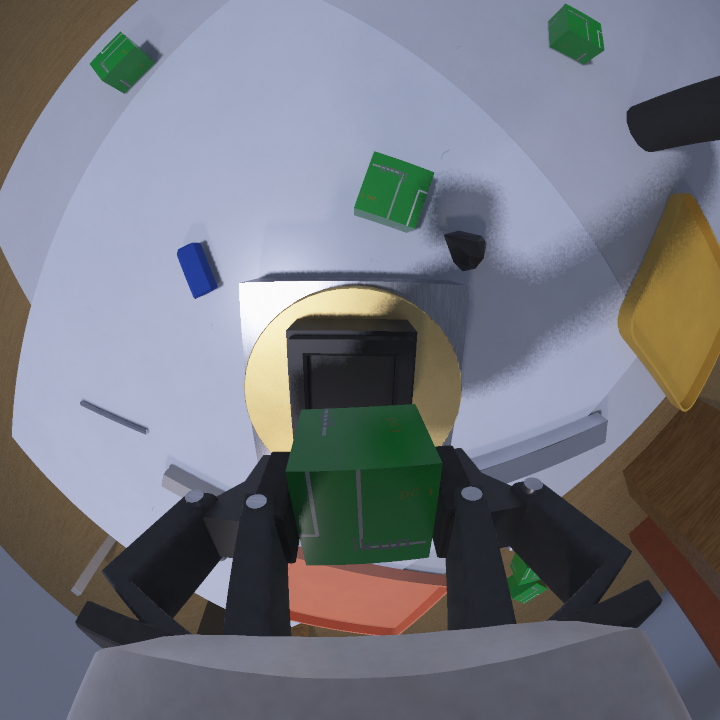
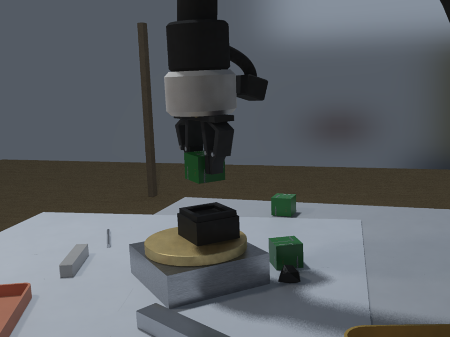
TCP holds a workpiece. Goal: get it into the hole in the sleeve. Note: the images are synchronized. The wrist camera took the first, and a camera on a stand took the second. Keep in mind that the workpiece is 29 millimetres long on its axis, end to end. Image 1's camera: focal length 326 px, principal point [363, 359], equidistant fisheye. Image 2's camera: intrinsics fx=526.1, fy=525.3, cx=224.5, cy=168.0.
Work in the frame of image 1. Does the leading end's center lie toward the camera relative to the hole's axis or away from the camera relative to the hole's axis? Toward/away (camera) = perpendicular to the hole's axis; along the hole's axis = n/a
away
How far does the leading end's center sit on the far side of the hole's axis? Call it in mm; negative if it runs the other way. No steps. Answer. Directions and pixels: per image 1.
2.9
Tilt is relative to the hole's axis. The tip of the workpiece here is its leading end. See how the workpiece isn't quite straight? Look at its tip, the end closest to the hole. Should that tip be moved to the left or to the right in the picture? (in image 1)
Right
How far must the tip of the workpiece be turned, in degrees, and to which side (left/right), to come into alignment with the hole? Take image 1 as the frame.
2 degrees, right
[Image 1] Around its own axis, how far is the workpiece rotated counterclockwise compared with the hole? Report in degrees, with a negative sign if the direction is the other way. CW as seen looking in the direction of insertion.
3
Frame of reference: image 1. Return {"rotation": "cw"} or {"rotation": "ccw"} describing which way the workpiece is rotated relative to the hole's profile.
{"rotation": "ccw"}
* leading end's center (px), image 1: [360, 454]
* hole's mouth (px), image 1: [350, 398]
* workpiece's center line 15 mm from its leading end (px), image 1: [363, 486]
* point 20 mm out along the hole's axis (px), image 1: [350, 422]
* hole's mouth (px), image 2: [207, 209]
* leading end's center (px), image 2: [204, 179]
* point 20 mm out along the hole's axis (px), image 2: [206, 191]
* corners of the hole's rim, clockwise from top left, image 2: [187, 208], [214, 203], [228, 209], [200, 214]
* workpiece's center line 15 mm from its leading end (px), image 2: [204, 165]
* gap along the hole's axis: 34.8 mm
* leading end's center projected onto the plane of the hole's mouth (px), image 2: [206, 210]
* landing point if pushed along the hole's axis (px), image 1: [359, 404]
